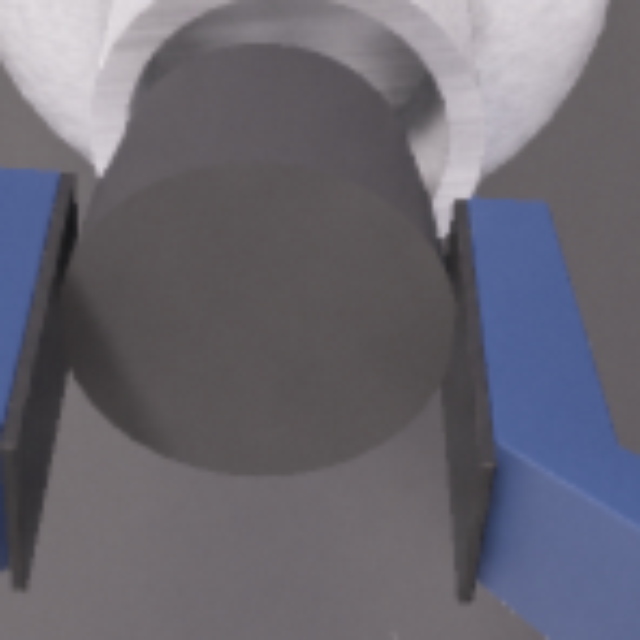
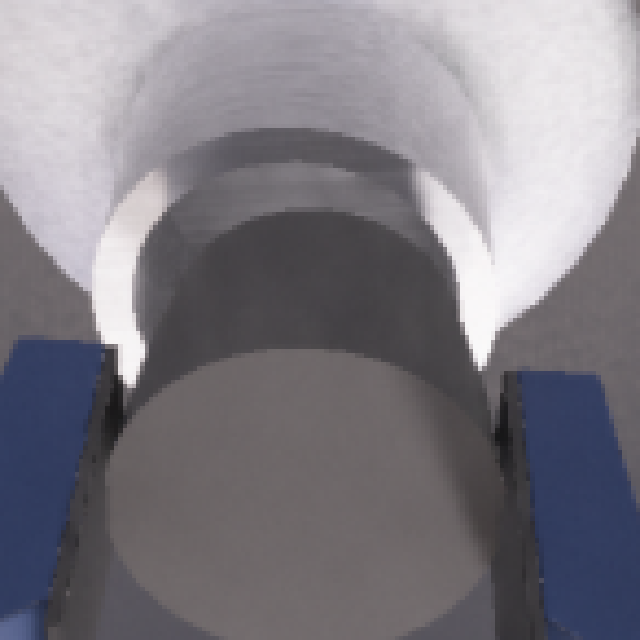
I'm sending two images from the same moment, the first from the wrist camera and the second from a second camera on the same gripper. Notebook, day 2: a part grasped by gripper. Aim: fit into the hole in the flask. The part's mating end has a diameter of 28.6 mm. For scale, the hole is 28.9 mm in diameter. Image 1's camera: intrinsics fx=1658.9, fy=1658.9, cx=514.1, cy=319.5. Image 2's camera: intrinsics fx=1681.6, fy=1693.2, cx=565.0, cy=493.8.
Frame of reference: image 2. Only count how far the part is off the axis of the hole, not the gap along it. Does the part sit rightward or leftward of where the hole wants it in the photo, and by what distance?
Rightward, 2 mm
